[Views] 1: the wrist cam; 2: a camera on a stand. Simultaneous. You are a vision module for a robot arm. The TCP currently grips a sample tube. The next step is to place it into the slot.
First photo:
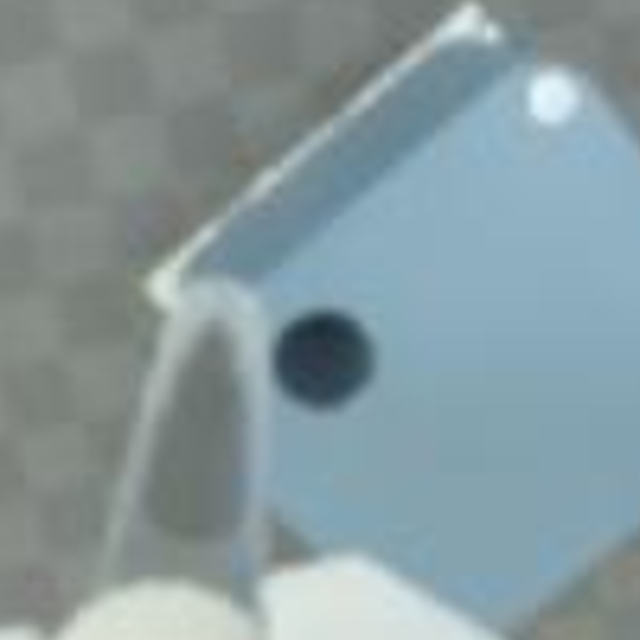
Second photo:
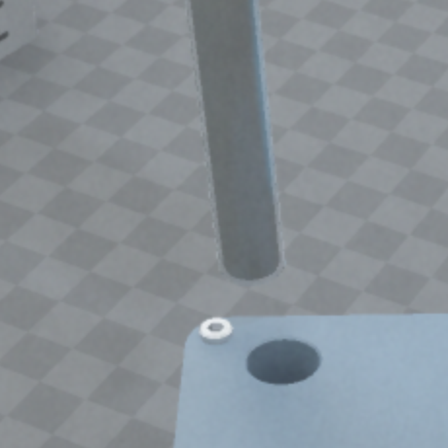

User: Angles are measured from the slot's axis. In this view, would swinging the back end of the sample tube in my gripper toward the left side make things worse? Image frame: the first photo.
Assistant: Yes
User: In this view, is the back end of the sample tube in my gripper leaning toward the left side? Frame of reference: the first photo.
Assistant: Yes
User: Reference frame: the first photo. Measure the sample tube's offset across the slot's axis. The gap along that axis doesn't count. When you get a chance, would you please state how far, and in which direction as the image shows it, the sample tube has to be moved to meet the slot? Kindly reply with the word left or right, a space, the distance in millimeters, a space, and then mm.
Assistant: right 12 mm
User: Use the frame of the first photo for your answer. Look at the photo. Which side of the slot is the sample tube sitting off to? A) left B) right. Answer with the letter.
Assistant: A
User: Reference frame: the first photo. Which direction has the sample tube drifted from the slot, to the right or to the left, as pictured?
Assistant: It has drifted to the left.
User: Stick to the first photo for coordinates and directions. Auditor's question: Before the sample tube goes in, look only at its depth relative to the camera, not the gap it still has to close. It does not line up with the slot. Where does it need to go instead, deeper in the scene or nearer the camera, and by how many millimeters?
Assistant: Deeper in the scene, 11 mm
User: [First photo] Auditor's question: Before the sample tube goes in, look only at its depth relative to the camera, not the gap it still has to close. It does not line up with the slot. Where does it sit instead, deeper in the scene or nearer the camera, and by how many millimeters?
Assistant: Nearer the camera, 11 mm
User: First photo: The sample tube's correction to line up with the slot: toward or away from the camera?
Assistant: Away
